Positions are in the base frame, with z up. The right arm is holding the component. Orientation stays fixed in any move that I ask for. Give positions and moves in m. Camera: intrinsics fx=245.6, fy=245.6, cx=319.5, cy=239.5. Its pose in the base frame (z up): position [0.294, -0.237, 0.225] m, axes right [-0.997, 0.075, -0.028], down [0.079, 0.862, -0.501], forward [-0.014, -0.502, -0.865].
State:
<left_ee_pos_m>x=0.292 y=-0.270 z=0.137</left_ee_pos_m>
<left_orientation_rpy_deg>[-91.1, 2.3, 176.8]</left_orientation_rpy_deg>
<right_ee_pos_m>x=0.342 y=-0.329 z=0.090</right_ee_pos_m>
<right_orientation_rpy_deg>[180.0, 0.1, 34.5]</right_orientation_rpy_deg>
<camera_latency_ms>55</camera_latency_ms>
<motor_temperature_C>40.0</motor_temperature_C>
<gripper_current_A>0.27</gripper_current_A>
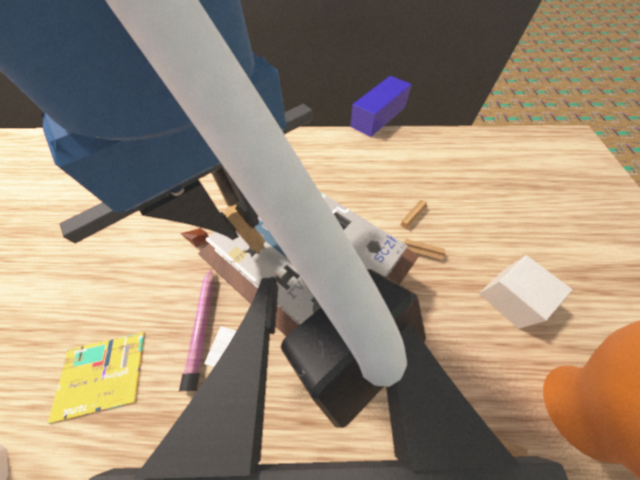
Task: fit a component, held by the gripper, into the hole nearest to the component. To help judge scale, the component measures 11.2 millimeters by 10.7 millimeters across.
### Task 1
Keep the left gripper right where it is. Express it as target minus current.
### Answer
x=0.000 y=0.000 z=0.000

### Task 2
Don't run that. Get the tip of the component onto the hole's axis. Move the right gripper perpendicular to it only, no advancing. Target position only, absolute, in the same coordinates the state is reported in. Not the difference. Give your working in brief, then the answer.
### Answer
Now at x=0.342 y=-0.329 z=0.090
Move by x=0.006 y=0.000 z=0.000
x: 0.342 + 0.006 = 0.348
y: -0.329 + 0.000 = -0.329
z: 0.090 + 0.000 = 0.090
Answer: x=0.348 y=-0.329 z=0.090
